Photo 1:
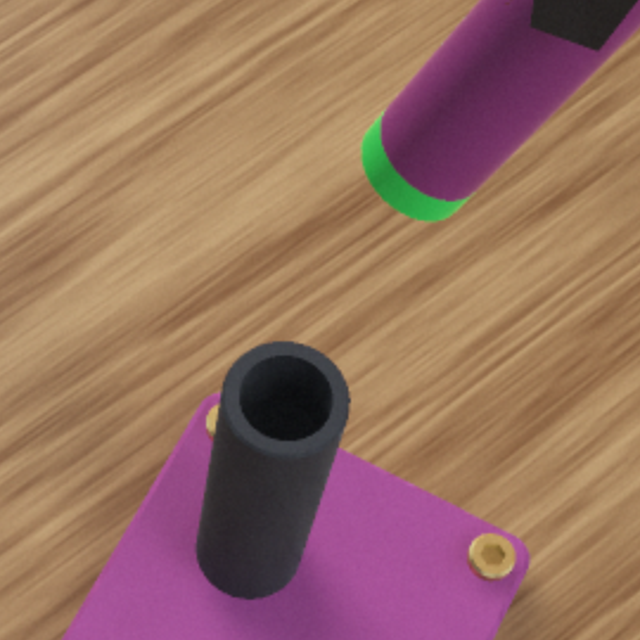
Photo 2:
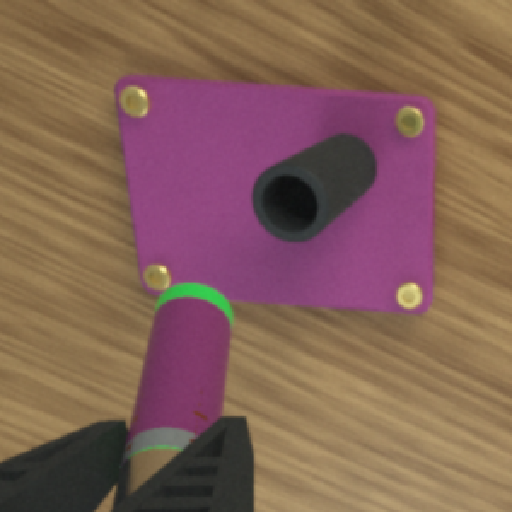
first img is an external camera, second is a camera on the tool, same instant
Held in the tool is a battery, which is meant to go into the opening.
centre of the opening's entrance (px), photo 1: (286, 397)
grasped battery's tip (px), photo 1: (410, 171)
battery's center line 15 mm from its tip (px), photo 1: (508, 66)
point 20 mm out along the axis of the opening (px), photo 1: (306, 314)
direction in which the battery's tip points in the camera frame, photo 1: [-0.41, 0.35, 0.85]
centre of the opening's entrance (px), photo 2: (289, 204)
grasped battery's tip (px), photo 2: (195, 312)
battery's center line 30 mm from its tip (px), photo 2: (171, 455)
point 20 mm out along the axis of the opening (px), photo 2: (257, 225)
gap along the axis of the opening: 0.0509 m
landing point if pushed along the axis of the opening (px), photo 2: (292, 235)
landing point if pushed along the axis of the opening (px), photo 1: (332, 419)
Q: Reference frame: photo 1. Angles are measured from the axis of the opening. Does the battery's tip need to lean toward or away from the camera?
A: It needs to lean away from the camera.
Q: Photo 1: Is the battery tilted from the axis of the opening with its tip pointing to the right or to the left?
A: left
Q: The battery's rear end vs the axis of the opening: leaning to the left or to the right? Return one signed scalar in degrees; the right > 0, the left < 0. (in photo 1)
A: 20
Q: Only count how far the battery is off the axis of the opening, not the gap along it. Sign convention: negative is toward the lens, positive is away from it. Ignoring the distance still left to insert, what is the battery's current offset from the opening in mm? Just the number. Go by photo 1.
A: -1.1
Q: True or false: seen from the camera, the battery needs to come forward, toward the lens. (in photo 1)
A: False
